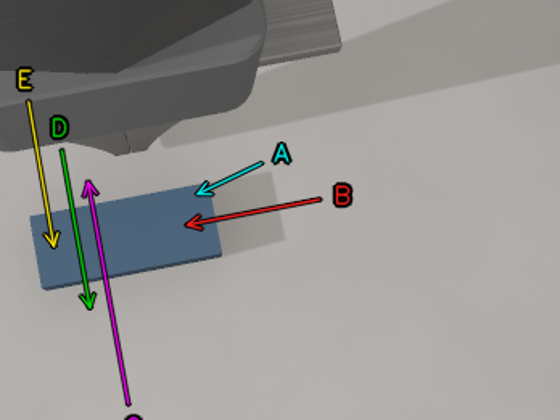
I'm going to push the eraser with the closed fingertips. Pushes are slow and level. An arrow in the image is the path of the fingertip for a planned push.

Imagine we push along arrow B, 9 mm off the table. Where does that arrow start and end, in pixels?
From [319, 199] to [187, 224]

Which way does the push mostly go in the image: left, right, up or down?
left

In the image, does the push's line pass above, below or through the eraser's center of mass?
Through it

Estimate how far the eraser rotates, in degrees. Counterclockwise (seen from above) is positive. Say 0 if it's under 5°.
0
